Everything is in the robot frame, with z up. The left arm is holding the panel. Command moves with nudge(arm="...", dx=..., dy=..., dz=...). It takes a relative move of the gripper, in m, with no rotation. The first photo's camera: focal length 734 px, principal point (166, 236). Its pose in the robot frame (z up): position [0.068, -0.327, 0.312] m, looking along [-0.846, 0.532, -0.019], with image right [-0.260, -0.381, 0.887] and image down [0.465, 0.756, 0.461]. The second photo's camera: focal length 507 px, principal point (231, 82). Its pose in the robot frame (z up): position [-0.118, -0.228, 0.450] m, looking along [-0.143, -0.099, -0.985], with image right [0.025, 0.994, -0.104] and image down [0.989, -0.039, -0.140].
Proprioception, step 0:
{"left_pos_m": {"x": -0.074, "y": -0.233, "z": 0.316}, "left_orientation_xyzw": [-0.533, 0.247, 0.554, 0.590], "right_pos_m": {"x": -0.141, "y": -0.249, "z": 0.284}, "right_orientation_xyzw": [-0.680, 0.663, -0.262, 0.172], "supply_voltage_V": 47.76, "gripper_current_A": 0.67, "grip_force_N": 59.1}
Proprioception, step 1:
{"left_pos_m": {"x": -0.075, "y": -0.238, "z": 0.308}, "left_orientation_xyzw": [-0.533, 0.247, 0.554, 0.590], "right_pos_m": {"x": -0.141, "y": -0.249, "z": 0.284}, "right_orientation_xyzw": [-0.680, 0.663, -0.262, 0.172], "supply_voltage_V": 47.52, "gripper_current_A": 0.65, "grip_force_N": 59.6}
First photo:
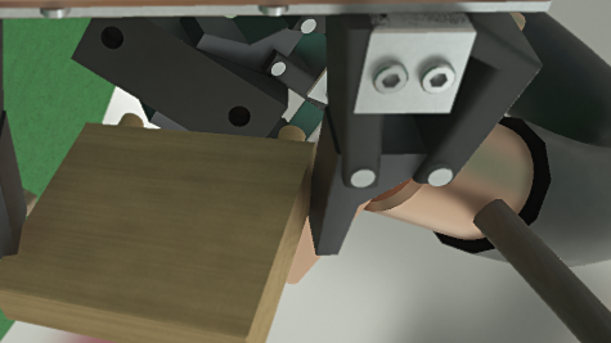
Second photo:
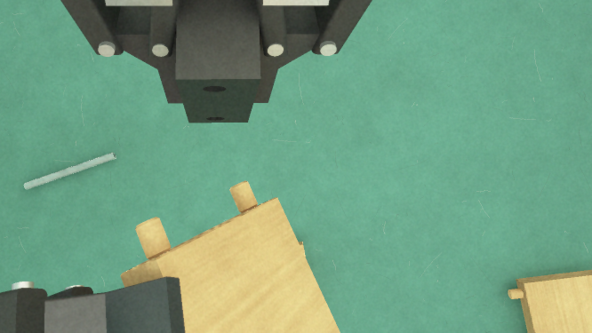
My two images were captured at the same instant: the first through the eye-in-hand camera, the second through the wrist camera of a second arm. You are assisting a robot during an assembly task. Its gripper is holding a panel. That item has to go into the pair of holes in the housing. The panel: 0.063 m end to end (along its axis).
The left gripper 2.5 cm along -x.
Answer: nudge(arm="left", dx=-0.025, dy=0.000, dz=0.000)
